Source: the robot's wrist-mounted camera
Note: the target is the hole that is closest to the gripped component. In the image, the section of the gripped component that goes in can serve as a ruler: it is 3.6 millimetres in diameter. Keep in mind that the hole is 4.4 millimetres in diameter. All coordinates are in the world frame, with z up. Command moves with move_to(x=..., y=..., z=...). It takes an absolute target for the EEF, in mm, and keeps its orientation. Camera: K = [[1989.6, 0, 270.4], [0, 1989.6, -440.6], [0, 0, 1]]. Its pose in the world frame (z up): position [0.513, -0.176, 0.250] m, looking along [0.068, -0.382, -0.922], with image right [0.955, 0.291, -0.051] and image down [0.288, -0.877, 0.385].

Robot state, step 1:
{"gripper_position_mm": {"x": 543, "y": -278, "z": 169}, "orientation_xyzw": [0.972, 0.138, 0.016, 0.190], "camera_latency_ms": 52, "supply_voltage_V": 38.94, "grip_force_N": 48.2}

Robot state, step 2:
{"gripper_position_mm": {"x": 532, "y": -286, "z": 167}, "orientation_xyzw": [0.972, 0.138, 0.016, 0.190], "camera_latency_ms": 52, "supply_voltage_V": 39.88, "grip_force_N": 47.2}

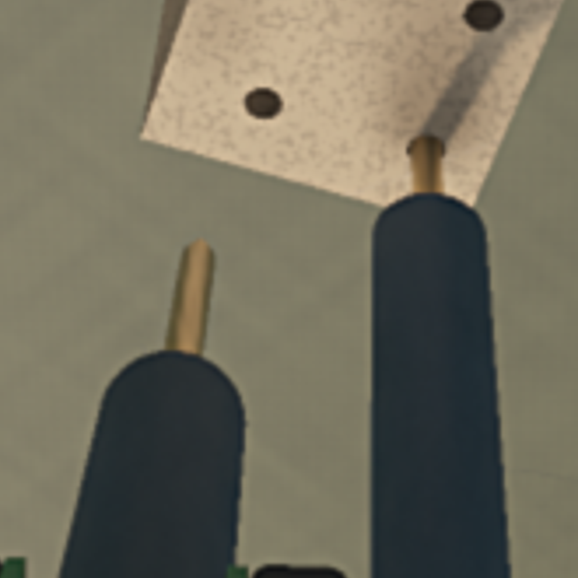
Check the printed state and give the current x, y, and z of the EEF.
{"x": 532, "y": -286, "z": 167}

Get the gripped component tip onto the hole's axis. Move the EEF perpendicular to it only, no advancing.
move_to(x=536, y=-282, z=167)

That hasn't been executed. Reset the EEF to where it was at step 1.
move_to(x=543, y=-278, z=169)

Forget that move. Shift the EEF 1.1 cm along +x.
move_to(x=543, y=-286, z=167)

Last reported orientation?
[0.972, 0.138, 0.016, 0.190]
